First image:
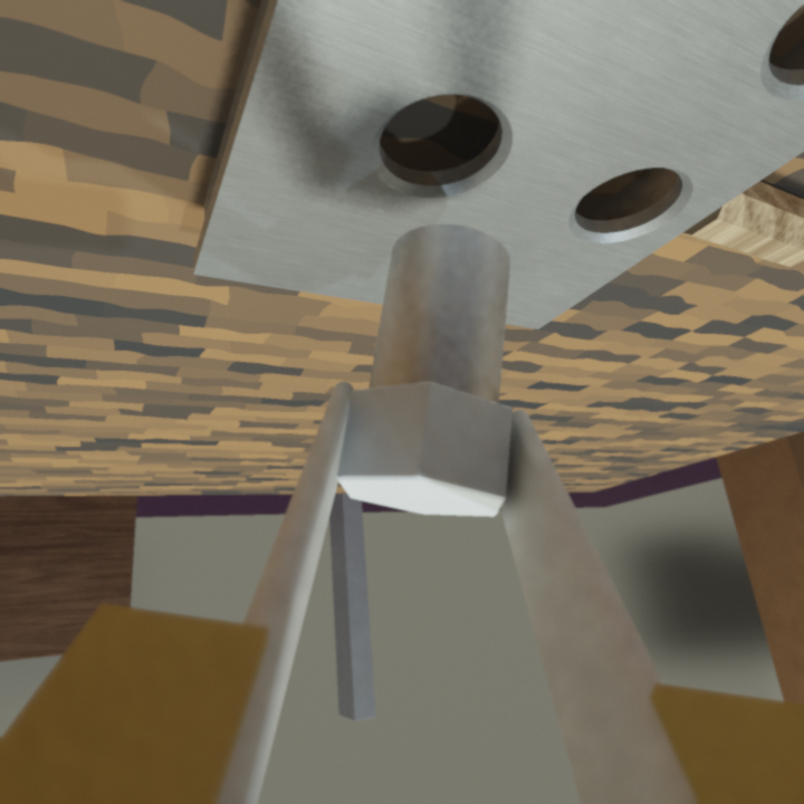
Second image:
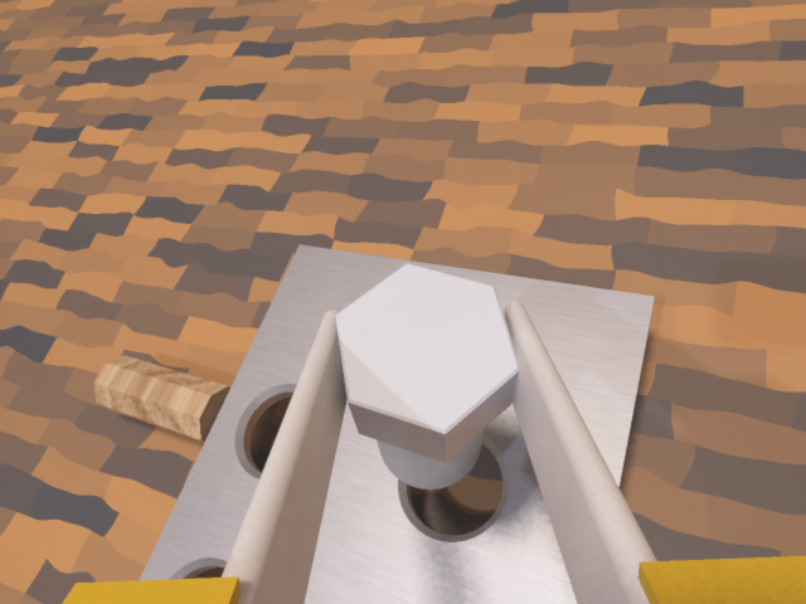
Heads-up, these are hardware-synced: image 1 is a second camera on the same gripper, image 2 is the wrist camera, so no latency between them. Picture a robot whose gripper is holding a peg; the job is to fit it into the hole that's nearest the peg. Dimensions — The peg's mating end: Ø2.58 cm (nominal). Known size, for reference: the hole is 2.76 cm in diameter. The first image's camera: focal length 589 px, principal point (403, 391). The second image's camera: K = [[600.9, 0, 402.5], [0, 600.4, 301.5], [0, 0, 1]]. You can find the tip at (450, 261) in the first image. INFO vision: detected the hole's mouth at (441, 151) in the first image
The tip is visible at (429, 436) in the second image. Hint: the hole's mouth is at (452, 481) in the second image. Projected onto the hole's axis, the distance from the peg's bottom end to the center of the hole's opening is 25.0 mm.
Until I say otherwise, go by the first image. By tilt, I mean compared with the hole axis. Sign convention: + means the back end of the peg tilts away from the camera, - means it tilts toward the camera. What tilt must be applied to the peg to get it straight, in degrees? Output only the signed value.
+3

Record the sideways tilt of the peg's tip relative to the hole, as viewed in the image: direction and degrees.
Right, 13°

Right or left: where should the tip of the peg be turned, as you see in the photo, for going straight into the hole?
left

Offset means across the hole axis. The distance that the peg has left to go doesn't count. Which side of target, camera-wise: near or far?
Far.

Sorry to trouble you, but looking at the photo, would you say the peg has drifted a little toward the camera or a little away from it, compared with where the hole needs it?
away
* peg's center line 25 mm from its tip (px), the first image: (437, 366)
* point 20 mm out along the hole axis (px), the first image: (452, 227)
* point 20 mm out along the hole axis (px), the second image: (435, 463)
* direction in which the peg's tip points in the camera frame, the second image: [0.05, 0.52, 0.85]
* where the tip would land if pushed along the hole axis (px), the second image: (451, 463)
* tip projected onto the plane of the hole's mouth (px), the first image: (437, 168)
